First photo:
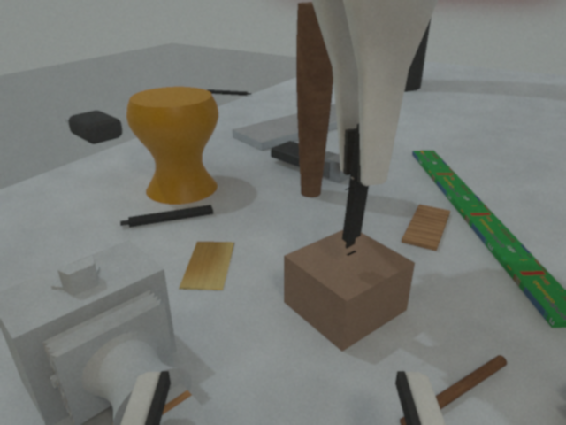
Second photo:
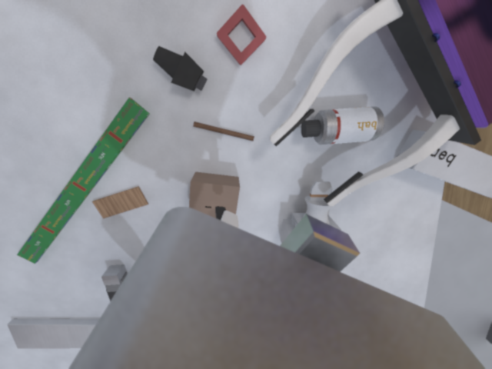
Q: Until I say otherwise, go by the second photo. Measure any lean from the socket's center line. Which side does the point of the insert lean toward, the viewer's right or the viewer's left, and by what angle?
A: The viewer's left, 5°

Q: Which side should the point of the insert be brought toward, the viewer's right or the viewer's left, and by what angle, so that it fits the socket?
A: The viewer's right, 5°

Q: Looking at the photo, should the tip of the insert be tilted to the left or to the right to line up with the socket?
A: To the right.

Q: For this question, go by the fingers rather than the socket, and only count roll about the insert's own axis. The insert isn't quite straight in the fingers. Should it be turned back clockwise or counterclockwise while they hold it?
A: It should be turned back clockwise, 19 degrees.

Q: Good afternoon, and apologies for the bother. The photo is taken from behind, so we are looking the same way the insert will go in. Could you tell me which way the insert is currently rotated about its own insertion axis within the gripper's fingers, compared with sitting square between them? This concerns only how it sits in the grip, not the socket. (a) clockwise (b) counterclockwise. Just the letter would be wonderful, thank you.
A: b

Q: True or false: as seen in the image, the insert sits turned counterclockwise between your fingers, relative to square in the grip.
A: True

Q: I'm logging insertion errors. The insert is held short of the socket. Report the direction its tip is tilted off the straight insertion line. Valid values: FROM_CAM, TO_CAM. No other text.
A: FROM_CAM

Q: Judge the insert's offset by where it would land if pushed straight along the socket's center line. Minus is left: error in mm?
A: 9.3 mm

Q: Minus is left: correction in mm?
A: -9.3 mm

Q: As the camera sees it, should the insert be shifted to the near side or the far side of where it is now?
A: the far side

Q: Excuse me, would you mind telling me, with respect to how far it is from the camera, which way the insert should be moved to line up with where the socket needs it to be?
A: Farther from the camera
